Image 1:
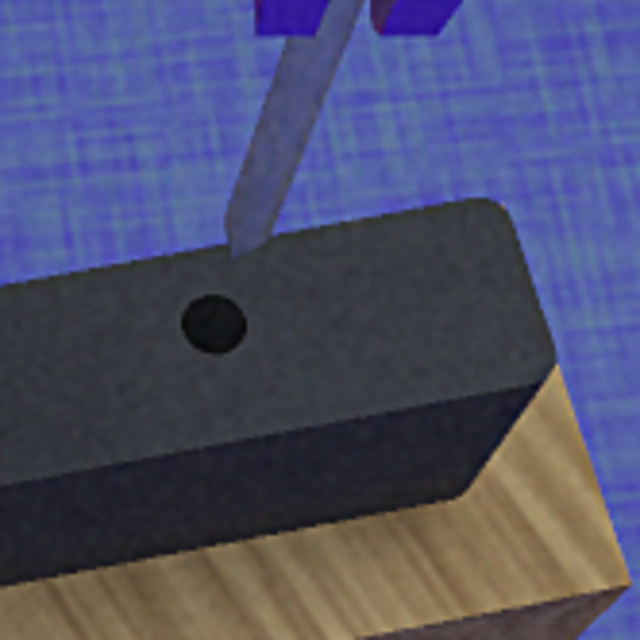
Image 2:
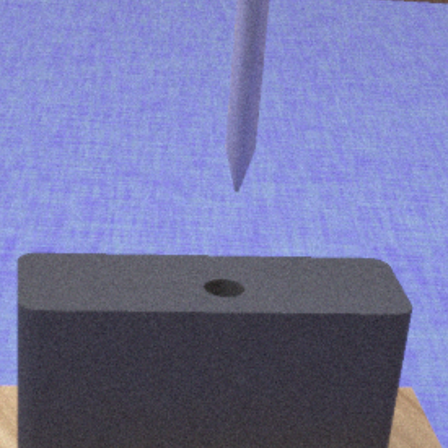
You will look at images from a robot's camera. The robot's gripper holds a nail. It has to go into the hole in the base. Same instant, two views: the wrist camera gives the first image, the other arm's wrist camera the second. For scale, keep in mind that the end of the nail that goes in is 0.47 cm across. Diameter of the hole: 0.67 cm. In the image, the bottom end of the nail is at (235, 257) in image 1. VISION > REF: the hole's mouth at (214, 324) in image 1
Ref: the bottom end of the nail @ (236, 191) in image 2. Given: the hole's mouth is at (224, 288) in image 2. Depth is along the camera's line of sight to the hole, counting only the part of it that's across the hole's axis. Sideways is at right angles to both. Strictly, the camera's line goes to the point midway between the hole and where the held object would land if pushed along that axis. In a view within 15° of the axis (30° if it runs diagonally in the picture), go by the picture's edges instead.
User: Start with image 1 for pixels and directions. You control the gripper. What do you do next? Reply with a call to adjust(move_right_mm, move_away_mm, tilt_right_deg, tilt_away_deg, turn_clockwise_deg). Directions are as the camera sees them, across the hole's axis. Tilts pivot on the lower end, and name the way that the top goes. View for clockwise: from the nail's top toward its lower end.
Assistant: adjust(0.3, 0.6, 0, 0, 0)
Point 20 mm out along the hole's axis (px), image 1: (246, 235)
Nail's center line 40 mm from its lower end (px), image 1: (318, 36)
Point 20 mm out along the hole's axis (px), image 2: (235, 170)
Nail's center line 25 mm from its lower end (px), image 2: (250, 29)
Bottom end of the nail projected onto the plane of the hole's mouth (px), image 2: (227, 287)
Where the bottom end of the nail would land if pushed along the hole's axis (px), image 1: (209, 328)
